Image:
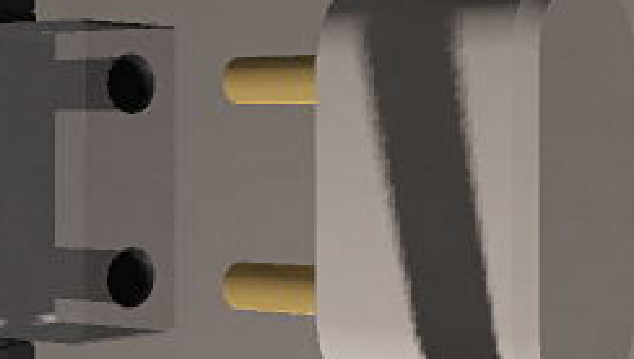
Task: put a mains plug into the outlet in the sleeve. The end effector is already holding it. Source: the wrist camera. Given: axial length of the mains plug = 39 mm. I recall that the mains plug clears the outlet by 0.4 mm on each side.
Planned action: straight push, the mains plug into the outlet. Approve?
Yes. It's lined up and straight, so guide it straight in.
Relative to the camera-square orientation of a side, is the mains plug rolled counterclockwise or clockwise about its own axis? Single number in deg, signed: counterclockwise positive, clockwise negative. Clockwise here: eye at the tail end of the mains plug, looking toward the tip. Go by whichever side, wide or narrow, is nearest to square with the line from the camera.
2
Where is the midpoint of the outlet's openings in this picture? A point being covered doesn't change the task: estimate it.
(131, 180)
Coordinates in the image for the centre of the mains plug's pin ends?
(236, 182)
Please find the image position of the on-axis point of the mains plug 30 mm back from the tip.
(497, 188)
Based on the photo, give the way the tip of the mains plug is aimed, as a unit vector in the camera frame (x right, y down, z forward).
[-0.86, 0.00, 0.51]
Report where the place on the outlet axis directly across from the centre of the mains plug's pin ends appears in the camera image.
(236, 182)
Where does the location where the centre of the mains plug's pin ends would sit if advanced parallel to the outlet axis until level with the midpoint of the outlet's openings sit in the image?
(131, 180)
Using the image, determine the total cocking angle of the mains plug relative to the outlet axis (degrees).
0 deg
